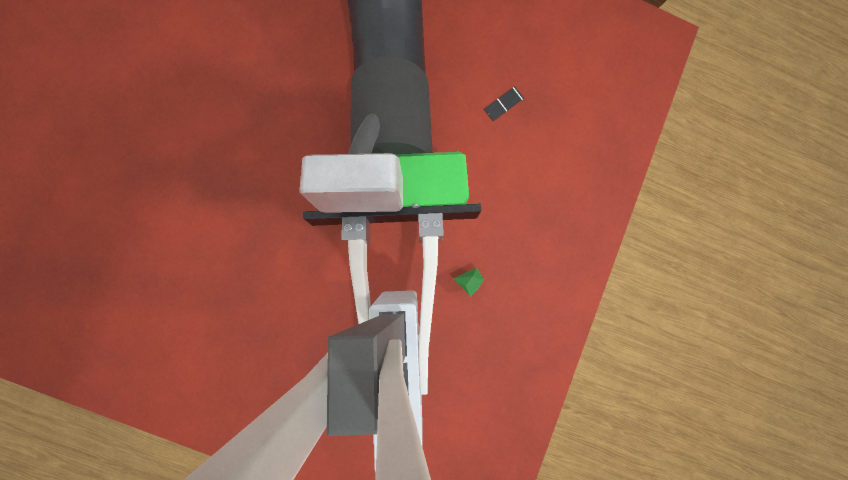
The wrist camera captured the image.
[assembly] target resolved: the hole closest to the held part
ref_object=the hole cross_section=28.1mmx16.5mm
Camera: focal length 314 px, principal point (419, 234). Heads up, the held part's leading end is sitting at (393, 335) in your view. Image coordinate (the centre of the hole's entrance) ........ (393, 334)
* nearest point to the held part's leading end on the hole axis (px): (392, 335)
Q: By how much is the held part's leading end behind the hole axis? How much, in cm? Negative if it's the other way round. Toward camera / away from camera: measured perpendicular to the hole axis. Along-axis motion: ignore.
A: 0.0
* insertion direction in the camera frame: [0.00, 0.04, 1.00]
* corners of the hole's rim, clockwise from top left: (378, 312), (405, 310), (407, 356), (380, 357)
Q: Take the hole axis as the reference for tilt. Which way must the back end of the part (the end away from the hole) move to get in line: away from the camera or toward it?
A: Away from the camera
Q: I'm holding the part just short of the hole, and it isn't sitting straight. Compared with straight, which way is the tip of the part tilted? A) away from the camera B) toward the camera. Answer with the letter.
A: A
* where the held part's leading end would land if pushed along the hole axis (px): (393, 334)
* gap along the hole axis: 0.2 cm
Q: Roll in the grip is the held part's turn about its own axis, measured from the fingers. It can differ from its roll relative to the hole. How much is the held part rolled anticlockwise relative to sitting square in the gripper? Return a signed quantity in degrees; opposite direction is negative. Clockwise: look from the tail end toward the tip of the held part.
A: 0
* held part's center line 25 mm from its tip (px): (388, 340)
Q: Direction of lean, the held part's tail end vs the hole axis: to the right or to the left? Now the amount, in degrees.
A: 4 degrees left
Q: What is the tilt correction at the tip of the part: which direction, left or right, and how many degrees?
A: Left, 4°
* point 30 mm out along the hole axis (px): (388, 350)
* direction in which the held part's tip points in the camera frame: [0.02, 0.19, 0.98]
